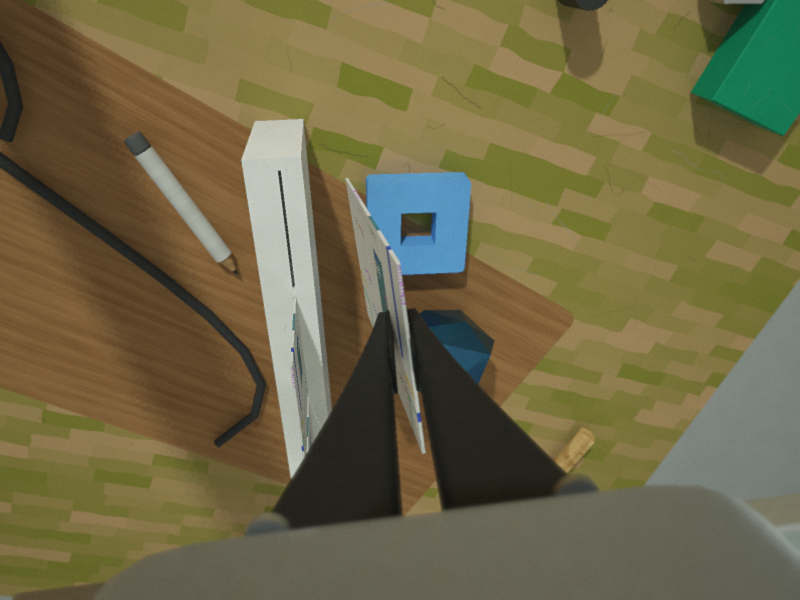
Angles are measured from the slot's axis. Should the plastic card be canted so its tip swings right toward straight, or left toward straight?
Right
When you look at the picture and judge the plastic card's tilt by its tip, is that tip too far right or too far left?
The tip is too far left.
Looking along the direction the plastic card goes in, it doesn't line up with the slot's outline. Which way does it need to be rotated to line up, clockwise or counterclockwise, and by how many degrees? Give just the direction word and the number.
clockwise 5
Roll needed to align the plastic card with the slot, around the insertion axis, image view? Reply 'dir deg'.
cw 5
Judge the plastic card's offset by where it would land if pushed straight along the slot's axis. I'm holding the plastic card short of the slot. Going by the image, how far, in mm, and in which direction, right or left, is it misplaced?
28 mm, right
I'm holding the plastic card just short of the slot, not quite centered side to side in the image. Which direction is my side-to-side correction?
Leftward.
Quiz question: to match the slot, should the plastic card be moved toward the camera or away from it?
Away from it
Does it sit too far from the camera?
No.
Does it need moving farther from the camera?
Yes.
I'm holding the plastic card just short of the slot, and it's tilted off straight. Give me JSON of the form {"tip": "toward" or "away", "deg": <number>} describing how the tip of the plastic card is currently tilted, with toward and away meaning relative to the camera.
{"tip": "away", "deg": 6}
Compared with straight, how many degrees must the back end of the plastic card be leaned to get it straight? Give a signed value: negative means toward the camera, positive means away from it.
+6°
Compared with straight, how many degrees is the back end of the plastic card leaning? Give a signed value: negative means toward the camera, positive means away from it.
-6°
